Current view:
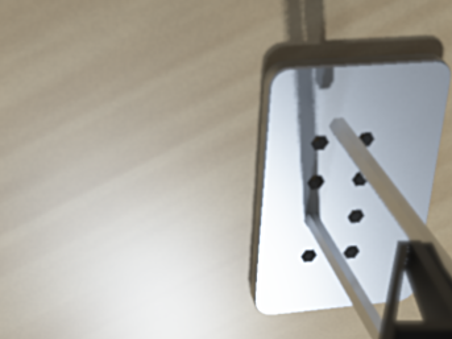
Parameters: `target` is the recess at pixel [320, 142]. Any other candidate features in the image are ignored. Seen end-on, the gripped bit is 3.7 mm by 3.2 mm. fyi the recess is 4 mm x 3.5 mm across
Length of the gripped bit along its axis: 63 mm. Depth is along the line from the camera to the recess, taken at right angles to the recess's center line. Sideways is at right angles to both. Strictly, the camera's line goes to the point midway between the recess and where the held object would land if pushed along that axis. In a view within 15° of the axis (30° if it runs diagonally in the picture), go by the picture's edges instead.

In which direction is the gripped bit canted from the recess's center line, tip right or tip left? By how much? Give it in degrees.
1° right
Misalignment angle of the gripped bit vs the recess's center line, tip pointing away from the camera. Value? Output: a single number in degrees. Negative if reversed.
-1
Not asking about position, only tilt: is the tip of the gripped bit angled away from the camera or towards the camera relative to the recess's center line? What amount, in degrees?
1° towards
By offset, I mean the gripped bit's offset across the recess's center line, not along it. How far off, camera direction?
5.4 mm too close to the camera.
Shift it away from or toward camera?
Away
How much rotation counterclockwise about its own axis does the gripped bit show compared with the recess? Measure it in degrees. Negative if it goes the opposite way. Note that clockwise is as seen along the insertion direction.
0
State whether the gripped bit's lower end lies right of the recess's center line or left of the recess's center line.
right
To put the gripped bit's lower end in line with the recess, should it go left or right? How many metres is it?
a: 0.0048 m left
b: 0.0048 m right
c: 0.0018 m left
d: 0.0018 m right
a
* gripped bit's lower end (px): (337, 124)
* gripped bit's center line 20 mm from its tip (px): (376, 178)
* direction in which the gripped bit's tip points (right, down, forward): [-0.17, -0.45, 0.88]
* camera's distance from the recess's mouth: 17.4 cm
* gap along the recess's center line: 0.0067 m
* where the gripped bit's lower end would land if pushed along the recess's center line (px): (325, 110)
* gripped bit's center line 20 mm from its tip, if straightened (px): (377, 175)
